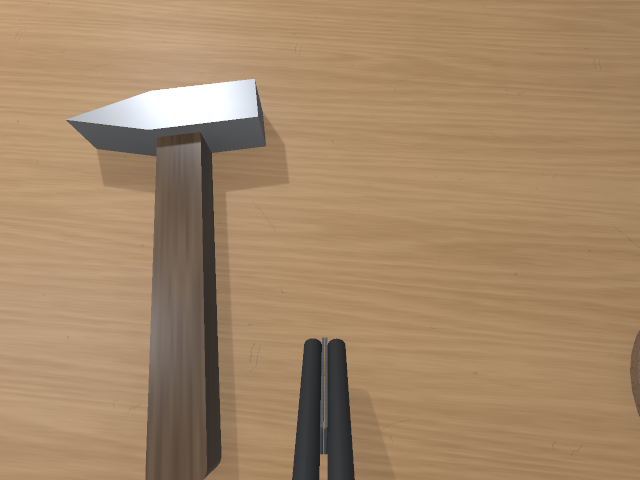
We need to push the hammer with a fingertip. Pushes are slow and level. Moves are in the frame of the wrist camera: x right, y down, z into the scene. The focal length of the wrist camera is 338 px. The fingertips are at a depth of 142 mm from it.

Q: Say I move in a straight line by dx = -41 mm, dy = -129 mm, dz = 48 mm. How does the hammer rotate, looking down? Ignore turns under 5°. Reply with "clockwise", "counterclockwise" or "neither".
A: counterclockwise
